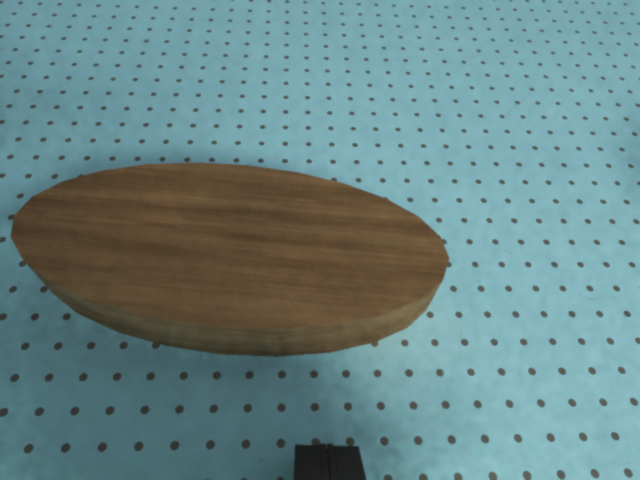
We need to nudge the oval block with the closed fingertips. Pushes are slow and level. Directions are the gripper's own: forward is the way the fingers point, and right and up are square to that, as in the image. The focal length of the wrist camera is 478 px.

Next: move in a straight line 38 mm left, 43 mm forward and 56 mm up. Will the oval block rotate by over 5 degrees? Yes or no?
No

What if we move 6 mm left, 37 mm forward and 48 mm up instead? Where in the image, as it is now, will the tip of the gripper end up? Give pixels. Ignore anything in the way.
(311, 287)
